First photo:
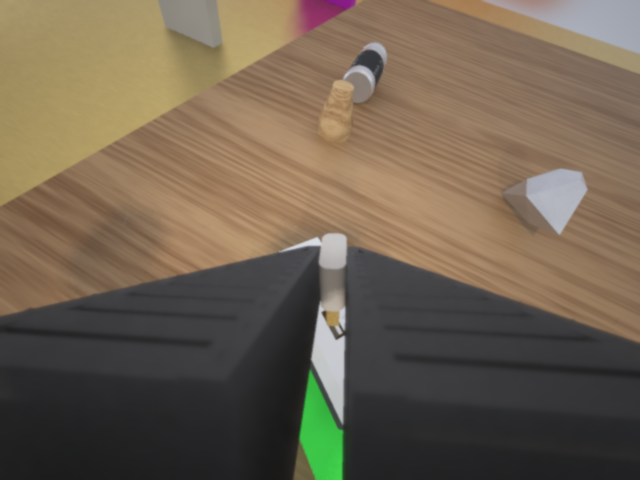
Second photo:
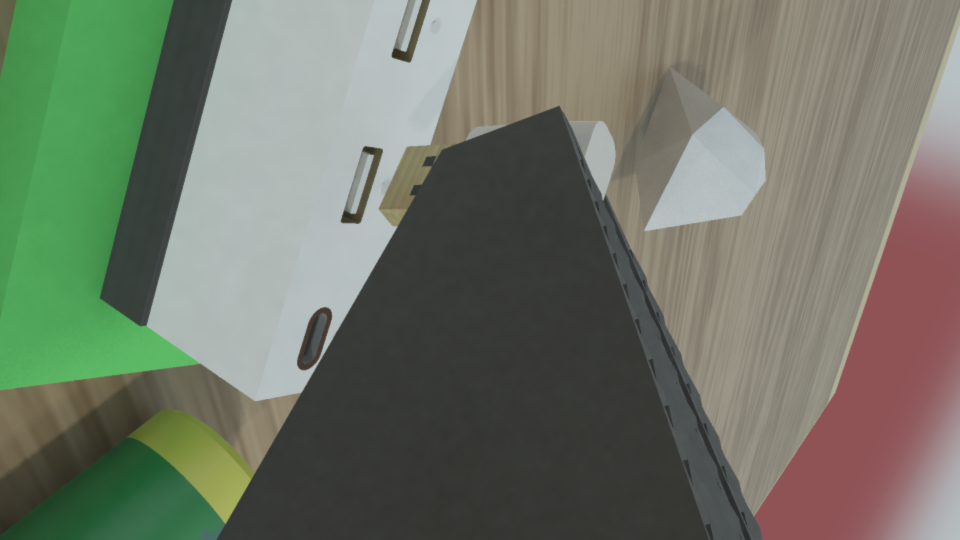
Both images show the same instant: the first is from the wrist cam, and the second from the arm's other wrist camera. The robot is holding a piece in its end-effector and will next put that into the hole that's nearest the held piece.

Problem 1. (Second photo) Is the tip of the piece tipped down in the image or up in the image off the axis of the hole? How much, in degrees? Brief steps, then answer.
Tip at [399, 186]
10 mm back along its center line: [455, 184]
If it were straight, that would be at [450, 210]
The difference has a component of 24.9 px up in the image
At about 6.97 px/mm, that's 24.9 / 6.97 = 3.6 mm
Its tail end leans asin(3.6 / 10) = 21° that way, so its tip points down in the image
=> Down, 21 deg

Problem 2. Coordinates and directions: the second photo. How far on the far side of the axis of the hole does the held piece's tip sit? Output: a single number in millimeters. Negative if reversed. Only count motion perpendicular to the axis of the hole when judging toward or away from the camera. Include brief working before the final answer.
The second photo: tip at [399, 186], hole at [362, 185]
The first photo: tip at [333, 312], hole at [333, 323]
Let g be the gap along the axis, d the offset away from the second photo's camera, and s the offset downward in the second photo
s ≈ -2.3 mm
In the second photo it looks 5.0 mm out along the axis: 0.79 g + 0.62 d + 0.01 s = 5.0
In the first photo it looks -2.1 mm across the axis (right is positive): 0.63 d + 0.78 s = -2.1
Solving: g = 6.7 mm, d = -0.5 mm
=> -0.5

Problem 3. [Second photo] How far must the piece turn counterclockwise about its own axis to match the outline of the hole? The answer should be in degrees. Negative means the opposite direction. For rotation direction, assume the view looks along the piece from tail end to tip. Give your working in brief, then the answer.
Across its tip, its midline runs from [384, 218] to [412, 155]
Matched to the hole, that would run from [398, 226] to [399, 145]
So it's rolled about 35° clockwise
=> 35
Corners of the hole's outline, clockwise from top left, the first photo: [320, 312], [331, 307], [346, 334], [335, 340]
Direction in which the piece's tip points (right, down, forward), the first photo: [0.03, 0.79, 0.62]
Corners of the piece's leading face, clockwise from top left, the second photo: [405, 145], [419, 164], [392, 227], [376, 209]
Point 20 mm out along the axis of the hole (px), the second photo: [462, 233]
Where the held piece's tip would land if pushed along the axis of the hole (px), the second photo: [366, 171]
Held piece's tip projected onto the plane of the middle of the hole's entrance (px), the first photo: [330, 317]

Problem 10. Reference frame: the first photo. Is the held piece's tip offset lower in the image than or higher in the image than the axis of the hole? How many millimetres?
Higher, 2.1 mm
